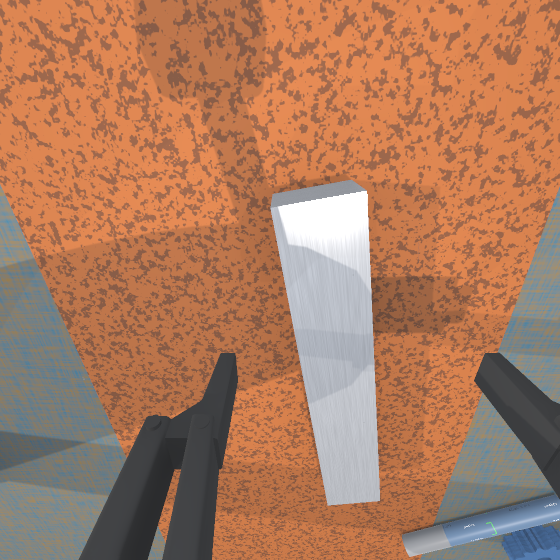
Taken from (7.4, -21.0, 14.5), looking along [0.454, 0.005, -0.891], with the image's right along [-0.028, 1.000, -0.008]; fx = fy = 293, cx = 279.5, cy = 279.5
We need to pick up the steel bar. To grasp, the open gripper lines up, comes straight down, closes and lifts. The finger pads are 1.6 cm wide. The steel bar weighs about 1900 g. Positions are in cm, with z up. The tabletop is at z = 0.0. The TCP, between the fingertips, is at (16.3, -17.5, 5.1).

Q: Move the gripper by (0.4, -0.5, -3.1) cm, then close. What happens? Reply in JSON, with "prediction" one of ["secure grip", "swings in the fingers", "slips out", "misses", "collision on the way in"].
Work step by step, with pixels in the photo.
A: Open fingertips: (235, 330) and (431, 330)
Their height above the table: 2.0 cm
Way in: clear.
The fingers overlap it by 0.9 cm from their tips.
Width at the pads: 4.1 cm
Once gripped, the pads press on it about 10° from head-on.
Weight: about 1900 g
Center of mass: (337, 377), 4.0 cm horizontally from the middle of where it's gripped
That's more twist than the pads can resist.
Answer: {"prediction": "swings in the fingers"}

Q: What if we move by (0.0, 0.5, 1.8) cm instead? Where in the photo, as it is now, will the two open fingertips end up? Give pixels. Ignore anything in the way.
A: (242, 402) and (520, 402)

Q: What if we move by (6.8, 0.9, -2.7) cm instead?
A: (261, 419) and (429, 420)
